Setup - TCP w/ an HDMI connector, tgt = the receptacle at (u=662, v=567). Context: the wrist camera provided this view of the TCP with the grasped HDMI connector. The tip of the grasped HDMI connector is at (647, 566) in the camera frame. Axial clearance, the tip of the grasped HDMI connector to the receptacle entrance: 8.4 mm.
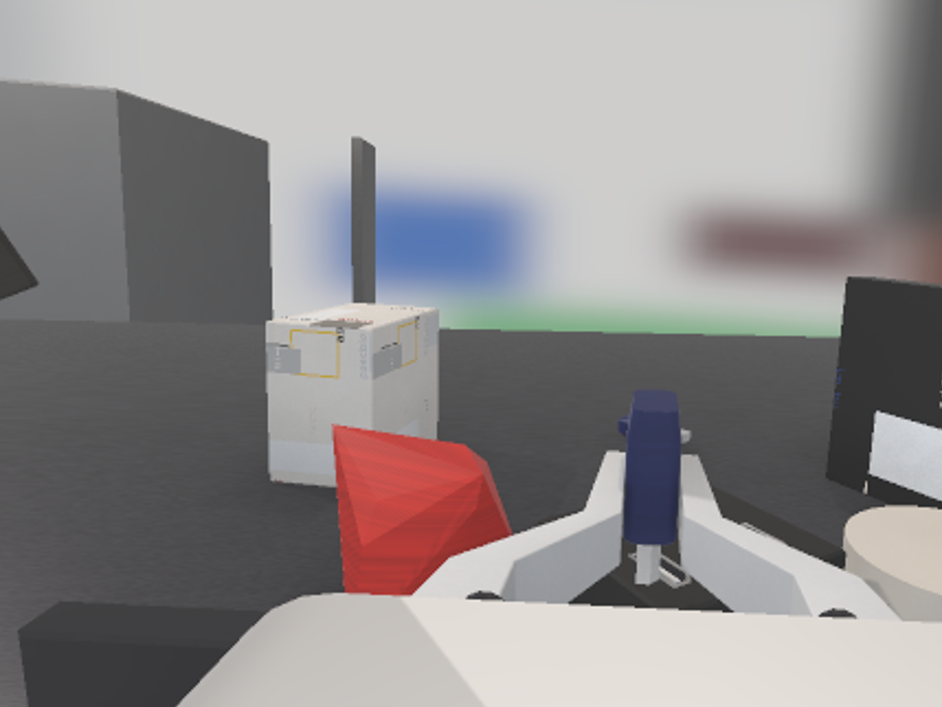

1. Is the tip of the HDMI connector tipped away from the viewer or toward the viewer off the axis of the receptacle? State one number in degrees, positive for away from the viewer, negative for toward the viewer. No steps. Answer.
2

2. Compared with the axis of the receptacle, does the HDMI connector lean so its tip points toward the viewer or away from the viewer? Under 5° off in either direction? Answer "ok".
ok

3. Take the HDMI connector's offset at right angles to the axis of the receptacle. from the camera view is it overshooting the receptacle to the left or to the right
to the left

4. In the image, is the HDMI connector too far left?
Yes

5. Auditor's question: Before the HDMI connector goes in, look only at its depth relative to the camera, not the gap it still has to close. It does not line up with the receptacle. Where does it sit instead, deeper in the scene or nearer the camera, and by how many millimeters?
Nearer the camera, 16.3 mm

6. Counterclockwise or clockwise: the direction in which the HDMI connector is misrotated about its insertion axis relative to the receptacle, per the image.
clockwise

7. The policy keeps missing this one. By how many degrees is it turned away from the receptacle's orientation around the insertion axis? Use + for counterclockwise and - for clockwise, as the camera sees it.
-38°

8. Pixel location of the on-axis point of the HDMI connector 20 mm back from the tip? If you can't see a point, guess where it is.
(652, 471)

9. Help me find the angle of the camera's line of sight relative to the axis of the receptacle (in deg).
62

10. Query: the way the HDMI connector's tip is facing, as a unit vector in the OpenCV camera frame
[-0.04, 0.98, 0.18]

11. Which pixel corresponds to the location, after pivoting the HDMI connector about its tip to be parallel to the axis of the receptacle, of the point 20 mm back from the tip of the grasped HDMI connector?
(653, 471)

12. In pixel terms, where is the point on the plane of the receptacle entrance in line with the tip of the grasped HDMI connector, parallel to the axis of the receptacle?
(645, 605)
